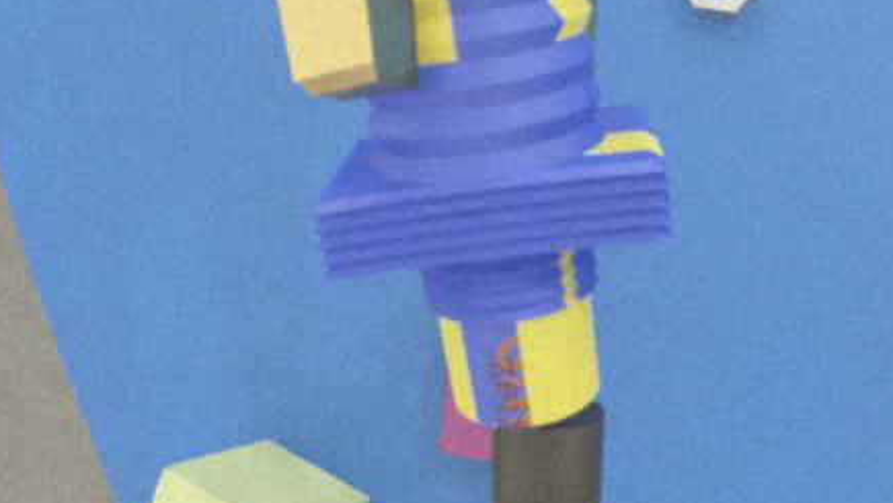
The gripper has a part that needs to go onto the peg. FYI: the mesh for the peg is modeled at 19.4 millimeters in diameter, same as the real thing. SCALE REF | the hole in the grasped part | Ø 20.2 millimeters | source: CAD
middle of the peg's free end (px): (548, 409)
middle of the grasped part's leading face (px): (527, 390)
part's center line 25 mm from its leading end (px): (505, 248)
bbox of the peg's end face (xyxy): [491, 391, 605, 429]
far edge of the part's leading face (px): (526, 356)
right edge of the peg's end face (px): (605, 410)
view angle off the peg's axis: 71 degrees
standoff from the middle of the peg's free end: 5.4 mm
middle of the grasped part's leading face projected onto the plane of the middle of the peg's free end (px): (526, 421)

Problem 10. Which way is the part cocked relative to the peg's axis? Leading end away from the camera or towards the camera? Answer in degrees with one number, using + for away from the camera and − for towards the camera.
+12

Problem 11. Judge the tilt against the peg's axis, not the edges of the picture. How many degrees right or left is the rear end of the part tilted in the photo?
8° left.

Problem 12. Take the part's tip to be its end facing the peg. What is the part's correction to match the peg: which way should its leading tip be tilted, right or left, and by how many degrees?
Left, 8 degrees

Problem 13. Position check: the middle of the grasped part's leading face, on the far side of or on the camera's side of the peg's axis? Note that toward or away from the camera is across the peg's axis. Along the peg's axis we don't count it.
camera's side

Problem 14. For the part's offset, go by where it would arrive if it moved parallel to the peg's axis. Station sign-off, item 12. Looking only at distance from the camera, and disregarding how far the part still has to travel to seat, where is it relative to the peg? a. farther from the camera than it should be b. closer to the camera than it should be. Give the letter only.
b
